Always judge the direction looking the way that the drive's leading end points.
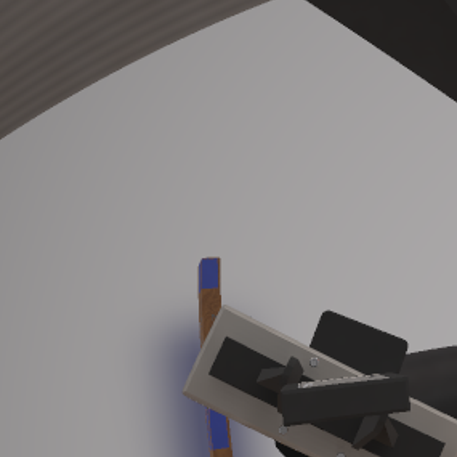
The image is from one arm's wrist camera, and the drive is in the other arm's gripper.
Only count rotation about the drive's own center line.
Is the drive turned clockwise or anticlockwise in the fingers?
Clockwise
